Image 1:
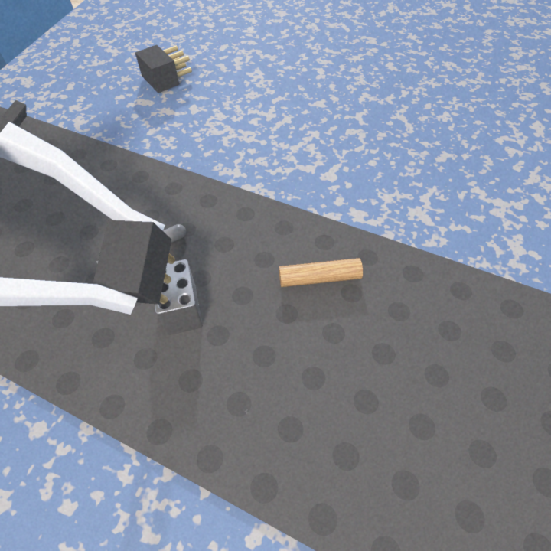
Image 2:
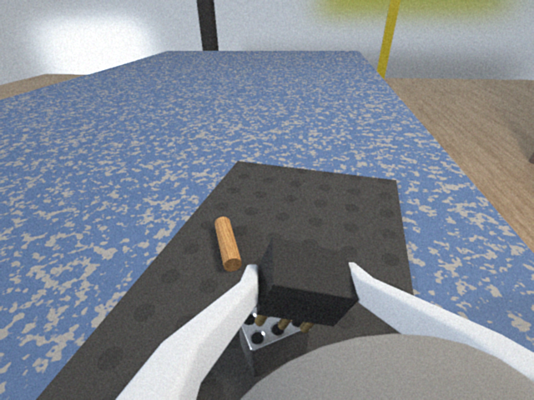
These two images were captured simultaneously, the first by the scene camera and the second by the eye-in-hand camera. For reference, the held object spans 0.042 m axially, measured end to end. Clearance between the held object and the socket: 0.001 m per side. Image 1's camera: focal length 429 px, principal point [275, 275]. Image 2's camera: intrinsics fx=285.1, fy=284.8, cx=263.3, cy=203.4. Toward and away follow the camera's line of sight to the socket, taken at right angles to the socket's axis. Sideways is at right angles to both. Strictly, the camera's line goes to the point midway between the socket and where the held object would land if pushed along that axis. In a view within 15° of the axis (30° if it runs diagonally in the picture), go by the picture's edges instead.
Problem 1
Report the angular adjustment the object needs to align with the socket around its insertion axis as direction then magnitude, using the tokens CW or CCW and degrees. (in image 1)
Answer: CCW 23

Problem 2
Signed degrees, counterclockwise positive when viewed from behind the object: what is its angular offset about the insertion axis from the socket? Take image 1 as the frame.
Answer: -23

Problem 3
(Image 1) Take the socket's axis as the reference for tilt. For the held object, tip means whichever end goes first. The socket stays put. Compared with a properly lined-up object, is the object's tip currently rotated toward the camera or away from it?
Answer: The tip is rotated 11° away from the camera.

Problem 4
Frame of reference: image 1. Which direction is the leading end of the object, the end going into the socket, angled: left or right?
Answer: right

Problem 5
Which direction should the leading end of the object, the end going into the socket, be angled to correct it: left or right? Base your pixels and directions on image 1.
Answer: left

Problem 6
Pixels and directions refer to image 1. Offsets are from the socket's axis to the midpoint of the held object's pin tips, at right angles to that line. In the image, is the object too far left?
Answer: Yes

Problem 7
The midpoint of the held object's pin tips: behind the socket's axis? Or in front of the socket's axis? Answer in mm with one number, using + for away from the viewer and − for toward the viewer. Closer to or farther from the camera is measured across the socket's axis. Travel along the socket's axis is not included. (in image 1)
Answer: -1

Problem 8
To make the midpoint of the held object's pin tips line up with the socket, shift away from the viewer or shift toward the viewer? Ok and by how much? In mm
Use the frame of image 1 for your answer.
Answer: away, 1 mm
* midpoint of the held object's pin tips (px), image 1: [158, 279]
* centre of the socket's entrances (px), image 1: [172, 285]
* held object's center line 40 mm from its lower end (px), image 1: [124, 256]
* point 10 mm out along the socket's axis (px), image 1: [168, 275]
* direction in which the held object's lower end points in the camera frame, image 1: [0.16, 0.29, 0.94]
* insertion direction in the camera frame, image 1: [0.02, 0.56, 0.83]
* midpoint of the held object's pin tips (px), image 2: [281, 314]
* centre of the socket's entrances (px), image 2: [273, 319]
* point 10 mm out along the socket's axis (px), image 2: [273, 308]
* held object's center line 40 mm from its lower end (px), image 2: [311, 269]
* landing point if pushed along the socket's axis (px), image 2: [281, 327]
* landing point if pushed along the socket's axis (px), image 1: [162, 289]
